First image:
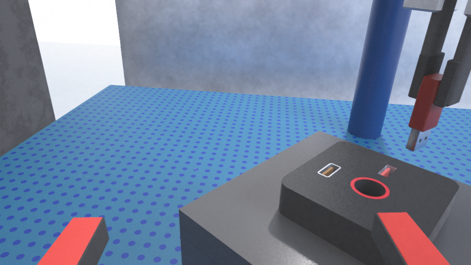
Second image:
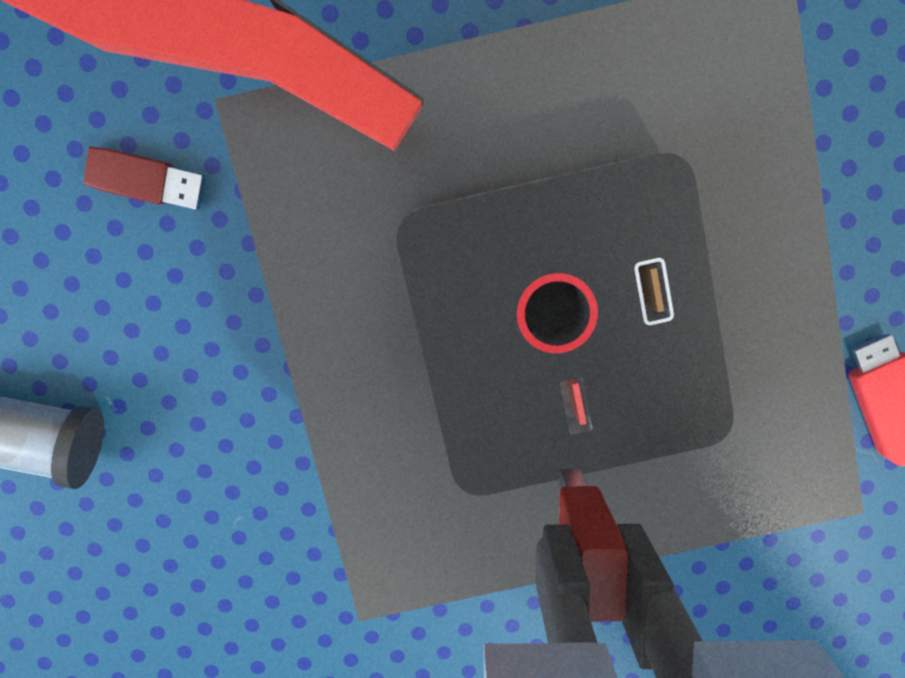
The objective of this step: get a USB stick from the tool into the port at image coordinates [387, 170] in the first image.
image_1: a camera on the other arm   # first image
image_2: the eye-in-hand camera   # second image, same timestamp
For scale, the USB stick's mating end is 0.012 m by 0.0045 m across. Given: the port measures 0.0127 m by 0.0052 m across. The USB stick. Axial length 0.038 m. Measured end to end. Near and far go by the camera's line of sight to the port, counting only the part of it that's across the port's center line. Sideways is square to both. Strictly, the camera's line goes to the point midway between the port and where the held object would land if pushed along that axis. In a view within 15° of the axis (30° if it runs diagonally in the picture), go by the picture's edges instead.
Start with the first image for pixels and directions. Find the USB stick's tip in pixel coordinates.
[415, 147]

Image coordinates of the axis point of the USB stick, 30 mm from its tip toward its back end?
[433, 93]

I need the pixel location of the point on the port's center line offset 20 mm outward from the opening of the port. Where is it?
[396, 136]

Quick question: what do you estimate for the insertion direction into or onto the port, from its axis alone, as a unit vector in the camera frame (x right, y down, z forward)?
[-0.03, 0.90, 0.44]

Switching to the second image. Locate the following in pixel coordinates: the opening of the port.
[576, 406]

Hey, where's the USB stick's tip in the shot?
[569, 494]

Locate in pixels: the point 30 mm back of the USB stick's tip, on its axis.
[595, 562]

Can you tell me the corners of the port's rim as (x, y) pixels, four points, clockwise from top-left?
[559, 381], [582, 376], [592, 430], [570, 435]

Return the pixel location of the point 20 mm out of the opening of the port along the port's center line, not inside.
[593, 434]

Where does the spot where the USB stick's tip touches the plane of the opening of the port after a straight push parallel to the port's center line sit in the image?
[562, 476]

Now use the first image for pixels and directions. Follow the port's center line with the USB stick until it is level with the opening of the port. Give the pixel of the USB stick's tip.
[410, 164]

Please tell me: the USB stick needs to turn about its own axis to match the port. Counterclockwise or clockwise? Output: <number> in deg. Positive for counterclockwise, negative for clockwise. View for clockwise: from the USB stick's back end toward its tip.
+12

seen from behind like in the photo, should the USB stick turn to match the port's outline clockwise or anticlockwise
anticlockwise

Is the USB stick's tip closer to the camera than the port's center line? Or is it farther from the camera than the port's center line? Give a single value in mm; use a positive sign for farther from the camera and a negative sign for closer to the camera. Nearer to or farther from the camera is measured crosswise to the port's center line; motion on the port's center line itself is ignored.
+14

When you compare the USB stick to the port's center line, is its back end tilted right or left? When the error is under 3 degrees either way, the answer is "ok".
ok

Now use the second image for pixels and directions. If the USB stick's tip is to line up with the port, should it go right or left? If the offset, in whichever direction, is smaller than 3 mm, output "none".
right
